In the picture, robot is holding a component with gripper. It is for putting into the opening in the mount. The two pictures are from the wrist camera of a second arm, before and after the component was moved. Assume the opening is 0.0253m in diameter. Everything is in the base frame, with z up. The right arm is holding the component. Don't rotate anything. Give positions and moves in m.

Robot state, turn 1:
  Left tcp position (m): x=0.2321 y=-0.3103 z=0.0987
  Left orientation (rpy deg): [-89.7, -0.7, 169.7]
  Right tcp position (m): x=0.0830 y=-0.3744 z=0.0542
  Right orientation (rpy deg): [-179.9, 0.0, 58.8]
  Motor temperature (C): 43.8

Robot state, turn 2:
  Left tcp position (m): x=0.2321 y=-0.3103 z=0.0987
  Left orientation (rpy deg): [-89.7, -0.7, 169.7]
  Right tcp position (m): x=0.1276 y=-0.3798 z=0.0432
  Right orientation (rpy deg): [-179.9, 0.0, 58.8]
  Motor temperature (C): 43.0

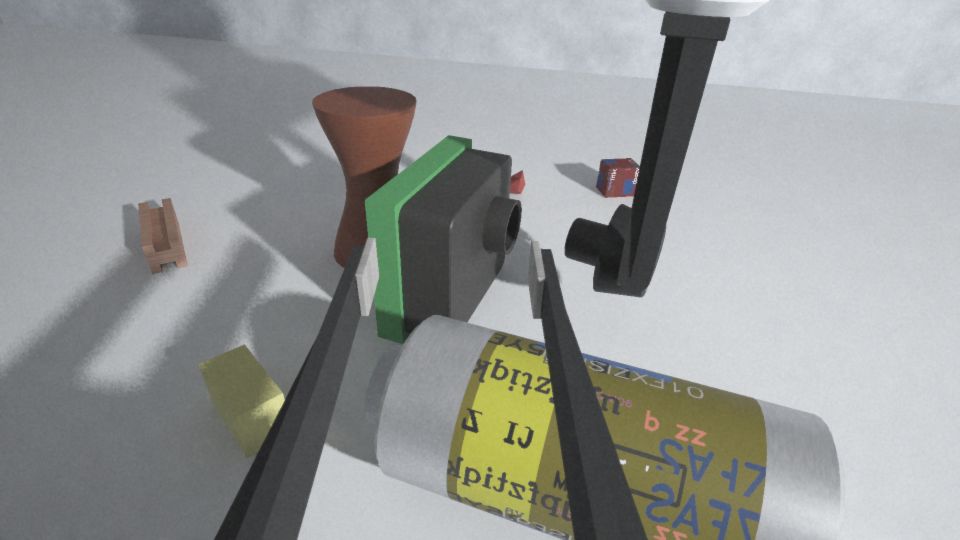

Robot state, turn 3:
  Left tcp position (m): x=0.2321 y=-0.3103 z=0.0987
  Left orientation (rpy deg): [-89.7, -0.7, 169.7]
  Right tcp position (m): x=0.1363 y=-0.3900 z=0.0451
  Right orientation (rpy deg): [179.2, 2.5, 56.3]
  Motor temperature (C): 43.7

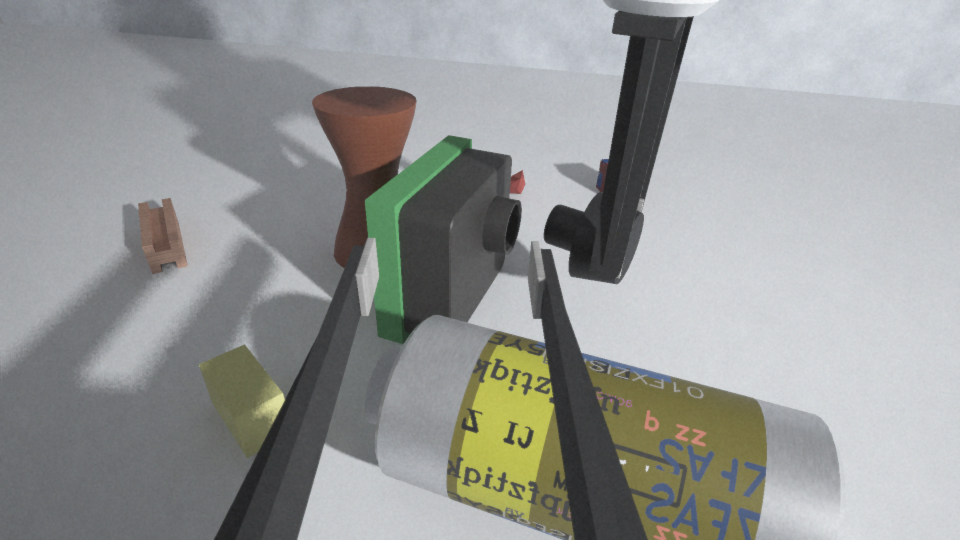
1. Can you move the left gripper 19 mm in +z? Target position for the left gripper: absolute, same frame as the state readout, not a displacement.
x=0.2321 y=-0.3103 z=0.1177
